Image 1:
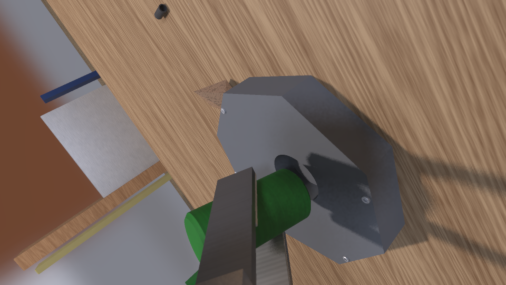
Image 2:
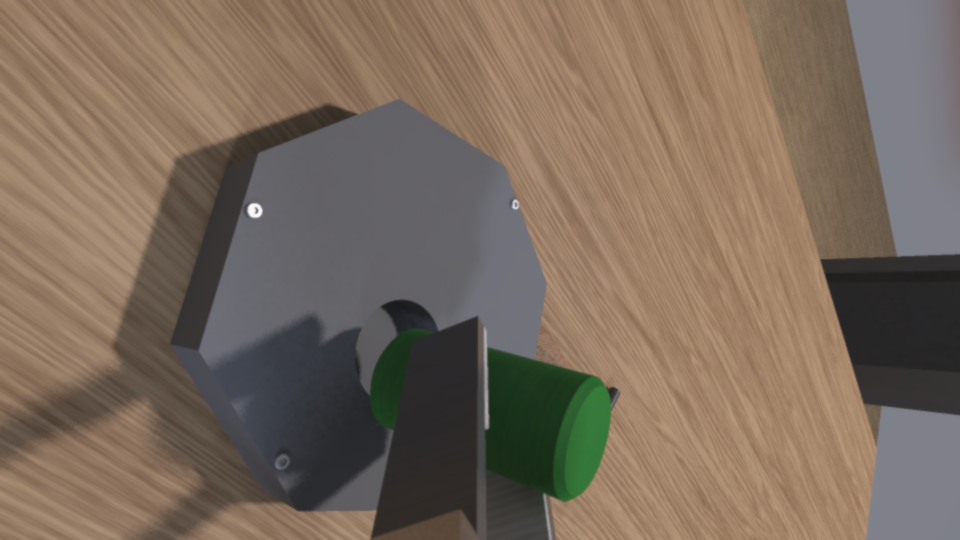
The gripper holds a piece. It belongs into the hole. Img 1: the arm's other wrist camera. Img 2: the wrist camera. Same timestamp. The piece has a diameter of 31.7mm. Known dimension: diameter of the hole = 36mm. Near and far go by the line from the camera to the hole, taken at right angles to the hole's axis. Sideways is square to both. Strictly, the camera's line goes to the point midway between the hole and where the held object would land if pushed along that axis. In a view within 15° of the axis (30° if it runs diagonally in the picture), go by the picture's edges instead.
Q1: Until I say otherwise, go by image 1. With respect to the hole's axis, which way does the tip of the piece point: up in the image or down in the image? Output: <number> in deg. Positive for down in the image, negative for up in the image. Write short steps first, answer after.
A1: Tip at [294, 192]
50 mm back along its center line: [220, 232]
If it were straight, that would be at [231, 253]
The difference has a component of 23.2 px up in the image
At about 2.0 px/mm, that's 23.2 / 2.0 = 11.6 mm
Its back end leans asin(11.6 / 50) = 13° that way, so its tip points down in the image
=> 13
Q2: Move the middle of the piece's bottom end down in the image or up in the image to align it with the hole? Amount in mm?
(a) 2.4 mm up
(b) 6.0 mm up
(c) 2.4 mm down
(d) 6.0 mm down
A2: b
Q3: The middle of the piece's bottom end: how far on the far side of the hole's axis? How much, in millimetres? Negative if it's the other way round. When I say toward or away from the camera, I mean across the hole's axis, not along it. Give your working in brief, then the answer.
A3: Image 1: tip at [294, 192], hole at [295, 177]
Image 2: tip at [402, 376], hole at [401, 352]
Let g be the gap along the axis, d the offset away from image 1's camera, and s the offset downward in image 1
s ≈ 6.0 mm
In image 1 it looks 6.4 mm out along the axis: 0.88 g + 0.48 d - 0.01 s = 6.4
In image 2 it looks 7.5 mm across the axis (down is positive): -0.99 d - 0.12 s = 7.5
Solving: g = 11.9 mm, d = -8.3 mm
=> -8.3
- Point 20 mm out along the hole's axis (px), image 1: [273, 197]
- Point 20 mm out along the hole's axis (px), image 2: [439, 357]
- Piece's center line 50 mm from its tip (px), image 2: [543, 424]
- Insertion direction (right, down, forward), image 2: [-0.71, 0.03, 0.71]
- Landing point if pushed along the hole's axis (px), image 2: [380, 372]
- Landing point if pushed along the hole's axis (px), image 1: [306, 180]
